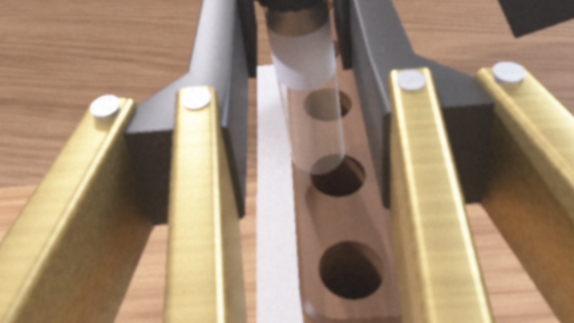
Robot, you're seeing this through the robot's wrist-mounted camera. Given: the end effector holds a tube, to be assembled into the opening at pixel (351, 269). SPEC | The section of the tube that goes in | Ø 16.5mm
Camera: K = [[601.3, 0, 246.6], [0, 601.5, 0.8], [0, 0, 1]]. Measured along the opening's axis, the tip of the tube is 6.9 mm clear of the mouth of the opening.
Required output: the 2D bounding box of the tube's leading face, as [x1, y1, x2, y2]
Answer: [294, 134, 341, 173]
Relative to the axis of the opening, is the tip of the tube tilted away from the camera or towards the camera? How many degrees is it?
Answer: away, 6.3°
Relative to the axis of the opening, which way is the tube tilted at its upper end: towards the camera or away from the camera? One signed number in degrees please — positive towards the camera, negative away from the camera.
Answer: 6.3
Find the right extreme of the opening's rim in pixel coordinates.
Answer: (384, 268)
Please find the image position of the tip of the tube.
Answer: (317, 153)
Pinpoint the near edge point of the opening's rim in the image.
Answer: (353, 300)
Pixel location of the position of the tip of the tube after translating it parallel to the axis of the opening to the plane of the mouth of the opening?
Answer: (319, 168)
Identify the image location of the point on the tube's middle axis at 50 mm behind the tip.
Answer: (300, 35)
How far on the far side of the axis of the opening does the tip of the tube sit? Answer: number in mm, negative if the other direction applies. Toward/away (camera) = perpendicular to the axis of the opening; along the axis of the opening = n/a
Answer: 35.0
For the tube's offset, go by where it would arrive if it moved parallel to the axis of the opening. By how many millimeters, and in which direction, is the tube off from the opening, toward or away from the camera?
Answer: 35.0 mm away from the camera
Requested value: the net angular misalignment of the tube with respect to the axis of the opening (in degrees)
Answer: 6.6°
